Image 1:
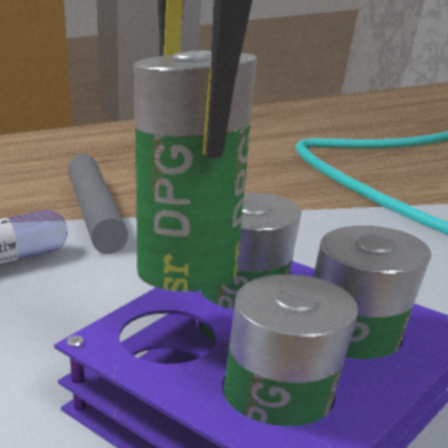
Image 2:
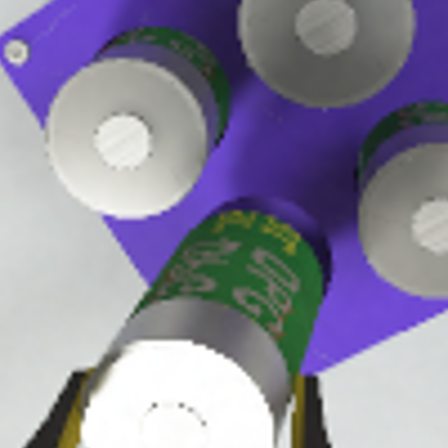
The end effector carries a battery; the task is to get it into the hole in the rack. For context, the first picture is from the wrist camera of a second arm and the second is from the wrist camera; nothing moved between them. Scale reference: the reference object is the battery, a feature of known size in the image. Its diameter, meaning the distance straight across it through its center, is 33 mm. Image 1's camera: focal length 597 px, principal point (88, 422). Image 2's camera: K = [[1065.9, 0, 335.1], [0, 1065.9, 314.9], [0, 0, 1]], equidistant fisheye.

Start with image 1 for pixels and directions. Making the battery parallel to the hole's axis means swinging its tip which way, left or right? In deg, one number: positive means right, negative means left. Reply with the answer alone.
-1

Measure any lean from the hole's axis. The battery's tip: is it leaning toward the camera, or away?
toward

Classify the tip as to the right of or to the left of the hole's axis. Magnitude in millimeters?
right, 5.2 mm

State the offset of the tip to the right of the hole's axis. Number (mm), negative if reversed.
+5.2

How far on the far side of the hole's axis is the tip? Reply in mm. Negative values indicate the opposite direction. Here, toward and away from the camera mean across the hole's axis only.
+2.4
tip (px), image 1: (186, 271)
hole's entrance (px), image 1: (167, 335)
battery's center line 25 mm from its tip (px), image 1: (189, 194)
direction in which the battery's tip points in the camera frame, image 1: [0.06, 0.80, 0.60]
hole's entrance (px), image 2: (259, 265)
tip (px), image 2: (246, 283)
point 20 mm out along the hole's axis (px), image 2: (250, 300)
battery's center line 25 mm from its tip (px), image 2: (221, 334)
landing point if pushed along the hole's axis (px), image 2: (257, 242)
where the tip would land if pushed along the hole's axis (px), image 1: (182, 332)

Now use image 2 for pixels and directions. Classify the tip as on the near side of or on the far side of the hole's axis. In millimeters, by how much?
near side, 5.5 mm

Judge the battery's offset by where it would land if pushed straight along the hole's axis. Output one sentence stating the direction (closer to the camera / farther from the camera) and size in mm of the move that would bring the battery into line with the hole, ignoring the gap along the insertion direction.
Move it 5.5 mm farther from the camera.

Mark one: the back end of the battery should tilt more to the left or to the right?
right
